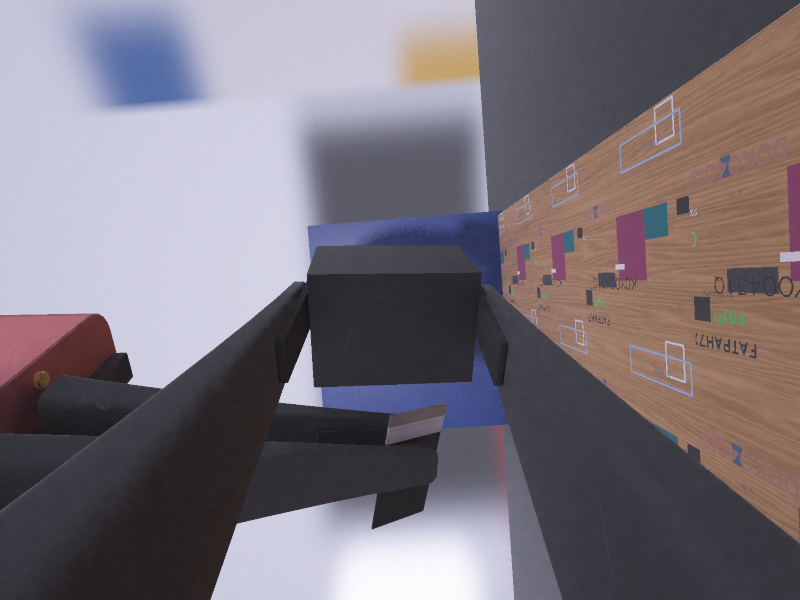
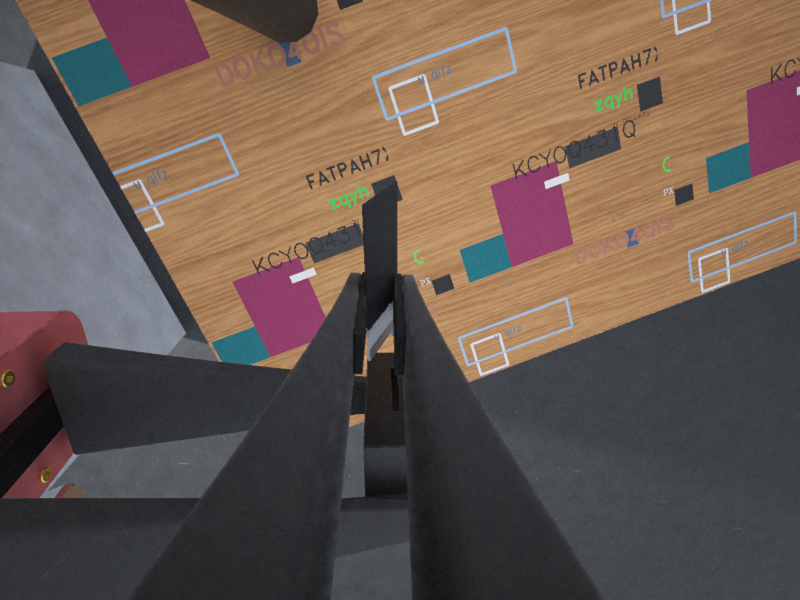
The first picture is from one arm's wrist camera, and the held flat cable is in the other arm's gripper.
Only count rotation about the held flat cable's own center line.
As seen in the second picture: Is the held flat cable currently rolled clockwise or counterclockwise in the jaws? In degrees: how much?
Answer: 23° clockwise
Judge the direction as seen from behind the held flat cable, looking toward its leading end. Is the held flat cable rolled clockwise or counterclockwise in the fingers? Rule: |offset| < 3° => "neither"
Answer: clockwise
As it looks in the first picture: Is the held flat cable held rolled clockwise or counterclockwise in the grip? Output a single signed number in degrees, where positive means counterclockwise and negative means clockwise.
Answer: 23
